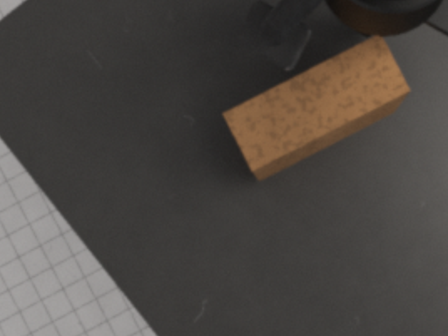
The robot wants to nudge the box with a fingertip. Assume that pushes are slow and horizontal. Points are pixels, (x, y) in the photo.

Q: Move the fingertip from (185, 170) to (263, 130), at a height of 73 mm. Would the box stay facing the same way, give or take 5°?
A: Yes
